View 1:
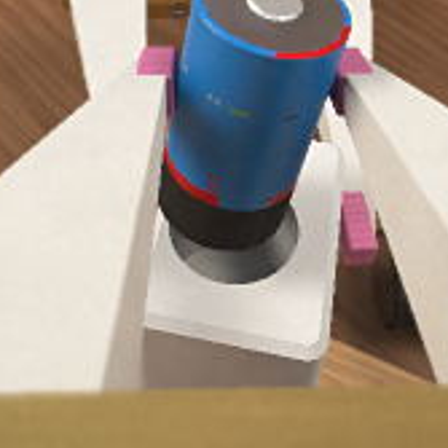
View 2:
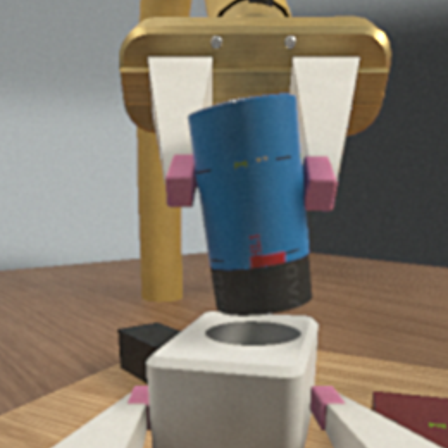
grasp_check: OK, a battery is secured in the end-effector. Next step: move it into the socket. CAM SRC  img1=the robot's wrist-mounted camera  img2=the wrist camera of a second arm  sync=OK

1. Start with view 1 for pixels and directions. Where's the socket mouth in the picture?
(234, 225)
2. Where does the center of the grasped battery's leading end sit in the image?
(221, 196)
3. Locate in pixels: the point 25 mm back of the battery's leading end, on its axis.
(240, 127)
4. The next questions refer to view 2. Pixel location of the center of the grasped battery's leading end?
(263, 303)
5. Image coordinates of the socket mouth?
(252, 332)
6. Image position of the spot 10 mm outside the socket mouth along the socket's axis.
(252, 304)
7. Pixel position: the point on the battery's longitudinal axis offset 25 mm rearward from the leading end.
(255, 228)
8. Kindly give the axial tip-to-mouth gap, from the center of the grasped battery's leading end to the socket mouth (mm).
10.8
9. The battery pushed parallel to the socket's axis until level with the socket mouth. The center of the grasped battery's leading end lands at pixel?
(263, 333)
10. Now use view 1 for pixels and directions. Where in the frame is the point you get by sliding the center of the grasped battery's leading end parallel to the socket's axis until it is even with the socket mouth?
(219, 221)
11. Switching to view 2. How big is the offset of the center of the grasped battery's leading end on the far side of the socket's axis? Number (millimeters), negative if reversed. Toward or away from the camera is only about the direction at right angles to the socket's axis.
-1.0
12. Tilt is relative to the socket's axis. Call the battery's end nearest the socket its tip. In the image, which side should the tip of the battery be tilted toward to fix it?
Left
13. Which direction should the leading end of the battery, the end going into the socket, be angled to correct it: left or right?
left
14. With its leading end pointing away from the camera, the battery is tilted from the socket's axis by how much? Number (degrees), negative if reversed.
2
